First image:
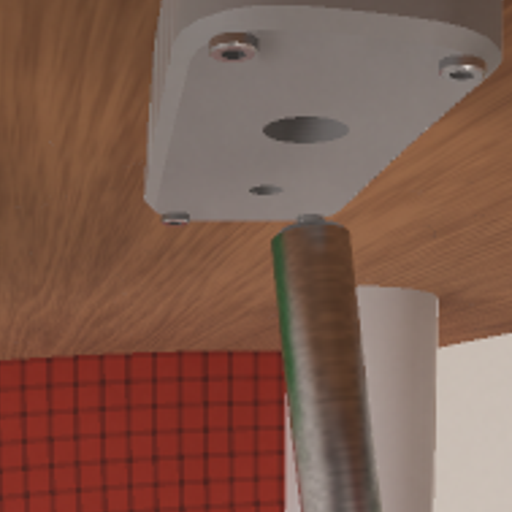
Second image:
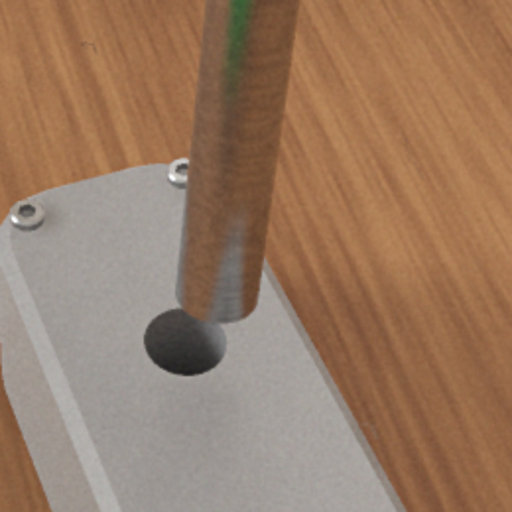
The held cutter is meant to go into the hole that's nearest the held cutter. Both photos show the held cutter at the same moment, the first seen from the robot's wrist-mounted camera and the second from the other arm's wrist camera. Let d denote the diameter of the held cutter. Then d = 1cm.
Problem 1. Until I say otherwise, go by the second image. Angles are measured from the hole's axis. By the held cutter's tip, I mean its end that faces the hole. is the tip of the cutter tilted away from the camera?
no
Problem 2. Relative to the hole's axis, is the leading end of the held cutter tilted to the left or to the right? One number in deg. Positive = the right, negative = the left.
-1
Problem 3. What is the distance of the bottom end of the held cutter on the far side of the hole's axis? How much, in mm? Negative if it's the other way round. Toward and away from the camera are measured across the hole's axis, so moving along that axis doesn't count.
-2.8
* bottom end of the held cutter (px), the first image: (309, 230)
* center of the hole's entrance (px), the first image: (305, 130)
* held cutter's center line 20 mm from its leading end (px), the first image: (325, 380)
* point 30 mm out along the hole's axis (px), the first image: (300, 362)
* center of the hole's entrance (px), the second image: (185, 341)
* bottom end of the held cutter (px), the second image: (215, 300)
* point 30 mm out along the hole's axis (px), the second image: (197, 182)
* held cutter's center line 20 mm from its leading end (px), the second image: (231, 171)
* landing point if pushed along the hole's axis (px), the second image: (210, 362)
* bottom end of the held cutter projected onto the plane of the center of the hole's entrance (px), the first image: (312, 140)
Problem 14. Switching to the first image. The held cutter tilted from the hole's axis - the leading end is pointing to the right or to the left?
left
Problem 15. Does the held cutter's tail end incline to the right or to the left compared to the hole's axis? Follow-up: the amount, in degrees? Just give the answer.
7 deg right
